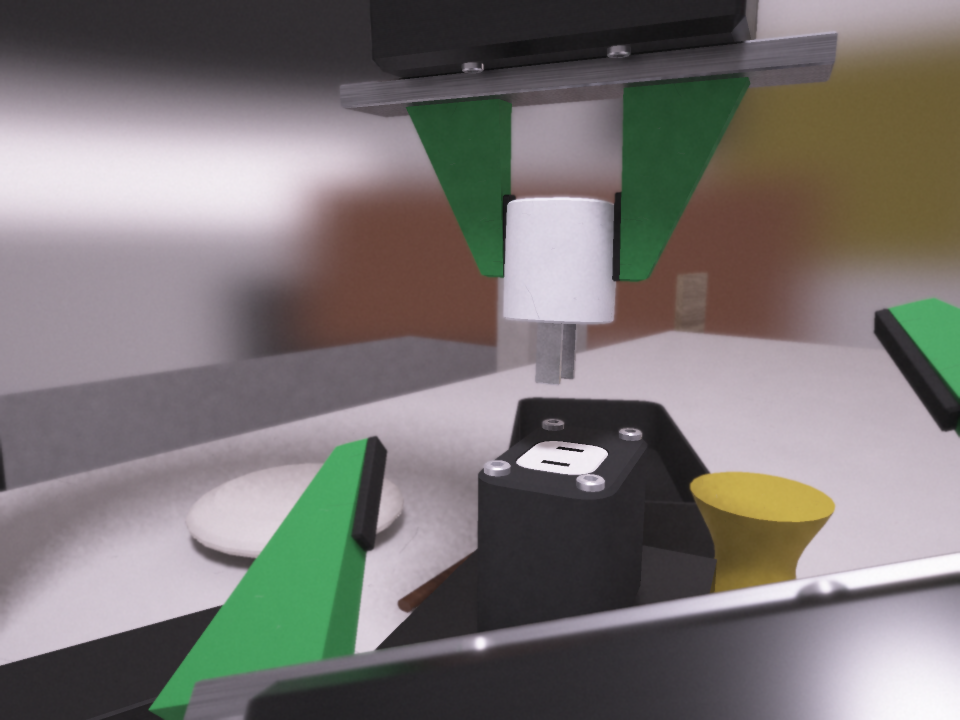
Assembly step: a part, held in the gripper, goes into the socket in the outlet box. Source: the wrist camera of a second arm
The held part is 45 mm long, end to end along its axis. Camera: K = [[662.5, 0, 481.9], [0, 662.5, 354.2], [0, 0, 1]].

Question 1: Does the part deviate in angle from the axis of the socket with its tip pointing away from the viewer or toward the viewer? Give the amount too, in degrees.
toward, 4°

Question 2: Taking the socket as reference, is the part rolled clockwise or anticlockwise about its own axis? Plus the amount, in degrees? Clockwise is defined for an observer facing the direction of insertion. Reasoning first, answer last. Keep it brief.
Across its tip, its midline runs from [544, 380] to [567, 382]
Matched to the socket, that would run from [544, 380] to [567, 382]
So it's rolled about 0°
Final answer: 0°

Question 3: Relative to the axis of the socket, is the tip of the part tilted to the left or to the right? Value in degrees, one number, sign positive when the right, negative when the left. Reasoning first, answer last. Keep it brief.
Tip at [555, 381]
30 mm back along its center line: [560, 265]
If it were straight, that would be at [558, 265]
The difference has a component of 2.3 px to the right
At about 3.95 px/mm, that's 2.3 / 3.95 = 0.6 mm
Its top leans asin(0.6 / 30) = 1° that way, so its tip points to the left
Final answer: -1

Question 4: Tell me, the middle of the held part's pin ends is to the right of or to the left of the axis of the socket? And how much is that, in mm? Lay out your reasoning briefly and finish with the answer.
Tip at [555, 381], socket at [563, 456]
Gap along the axis ≈ 19.3 mm
Pushed straight in, it lands at [553, 452]
Its miss has a component of 9.8 px to the left
Scale that way ≈ 3.82 px/mm
Offset = 9.8 / 3.82 = 2.6 mm
Final answer: left, 2.6 mm

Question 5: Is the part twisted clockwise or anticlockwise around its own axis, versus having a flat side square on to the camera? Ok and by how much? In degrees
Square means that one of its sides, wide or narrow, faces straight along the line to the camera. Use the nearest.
clockwise, 18°

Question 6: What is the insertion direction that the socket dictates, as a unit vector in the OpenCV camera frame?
[-0.01, 0.99, 0.16]

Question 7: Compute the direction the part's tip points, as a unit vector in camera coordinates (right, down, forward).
[-0.04, 0.99, 0.11]

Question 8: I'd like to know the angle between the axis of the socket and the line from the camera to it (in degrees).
72°

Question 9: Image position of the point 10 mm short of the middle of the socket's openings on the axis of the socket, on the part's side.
[564, 418]
